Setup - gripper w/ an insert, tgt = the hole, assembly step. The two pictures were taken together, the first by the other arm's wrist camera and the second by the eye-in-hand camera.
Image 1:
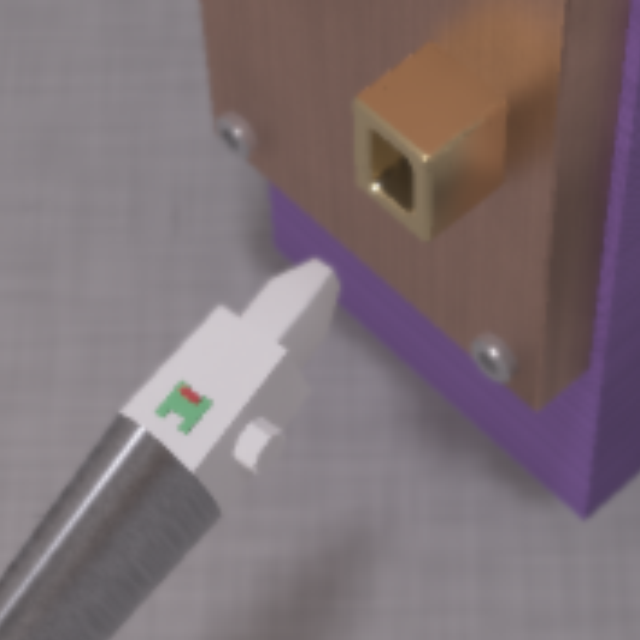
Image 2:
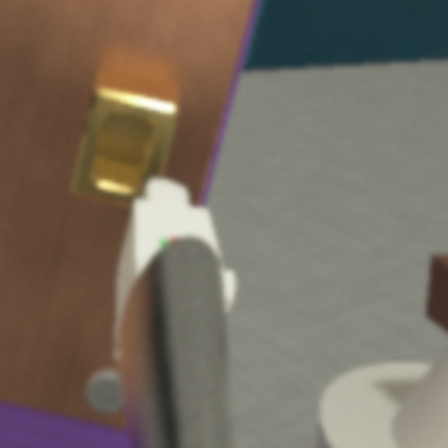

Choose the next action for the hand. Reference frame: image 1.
Tilt the insert's rear end 13 degrees toward the top of the picture and 8 degrees nearer to the camera, pivoting on its tip. Shift the insert 4 mm toward the top of the picture and 2 mm further from the camera. Then slide it straight in.
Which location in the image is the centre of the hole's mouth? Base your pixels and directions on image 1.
[389, 173]
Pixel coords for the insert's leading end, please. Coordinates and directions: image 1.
[327, 272]
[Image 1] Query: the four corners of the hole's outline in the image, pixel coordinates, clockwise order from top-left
[367, 126], [410, 162], [410, 219], [369, 183]
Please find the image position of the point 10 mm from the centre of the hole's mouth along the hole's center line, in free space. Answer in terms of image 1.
[307, 235]
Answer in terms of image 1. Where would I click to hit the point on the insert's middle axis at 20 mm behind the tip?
[185, 448]
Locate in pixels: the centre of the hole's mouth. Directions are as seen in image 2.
[124, 152]
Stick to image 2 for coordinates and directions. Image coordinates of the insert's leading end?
[157, 193]
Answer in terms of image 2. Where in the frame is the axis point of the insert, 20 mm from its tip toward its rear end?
[168, 308]
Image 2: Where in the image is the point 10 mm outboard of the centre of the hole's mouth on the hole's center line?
[120, 181]
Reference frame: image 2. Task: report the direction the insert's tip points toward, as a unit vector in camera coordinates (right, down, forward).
[-0.04, -0.50, 0.87]
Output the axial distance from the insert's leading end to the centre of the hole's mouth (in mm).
11
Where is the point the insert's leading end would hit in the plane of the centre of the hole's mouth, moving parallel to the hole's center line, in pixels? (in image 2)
[159, 159]
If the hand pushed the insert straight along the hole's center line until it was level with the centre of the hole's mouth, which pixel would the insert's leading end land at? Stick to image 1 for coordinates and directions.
[422, 199]
